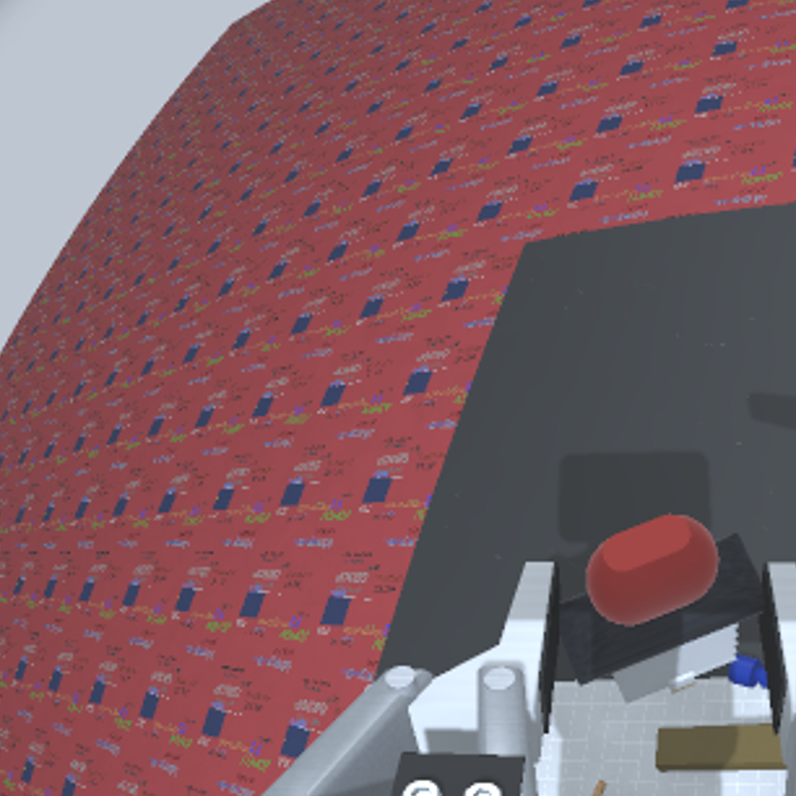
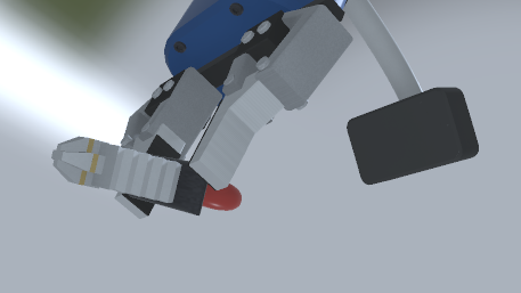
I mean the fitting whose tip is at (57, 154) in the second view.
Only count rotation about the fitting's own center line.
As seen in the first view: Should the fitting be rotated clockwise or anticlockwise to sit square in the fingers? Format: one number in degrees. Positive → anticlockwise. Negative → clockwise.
-21.7

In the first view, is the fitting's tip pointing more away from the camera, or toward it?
Away

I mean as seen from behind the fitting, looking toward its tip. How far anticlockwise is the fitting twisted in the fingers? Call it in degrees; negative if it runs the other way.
21.7

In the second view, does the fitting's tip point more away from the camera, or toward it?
Toward

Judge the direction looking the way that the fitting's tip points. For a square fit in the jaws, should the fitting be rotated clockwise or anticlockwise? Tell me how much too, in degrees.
Clockwise, 21.7°

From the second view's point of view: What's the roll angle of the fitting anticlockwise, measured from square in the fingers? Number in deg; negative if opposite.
-21.7
